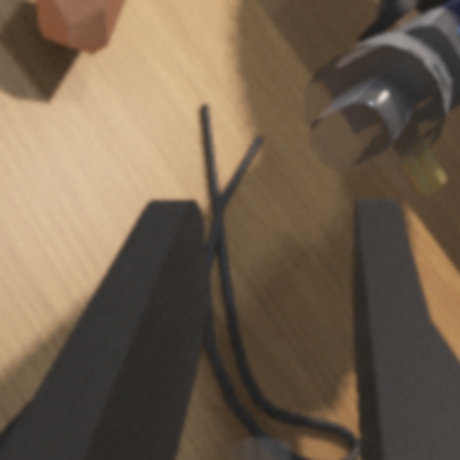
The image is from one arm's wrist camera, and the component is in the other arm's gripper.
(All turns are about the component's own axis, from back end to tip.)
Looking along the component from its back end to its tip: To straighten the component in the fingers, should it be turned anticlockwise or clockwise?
clockwise
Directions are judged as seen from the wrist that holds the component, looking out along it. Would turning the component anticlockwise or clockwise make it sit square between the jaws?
clockwise
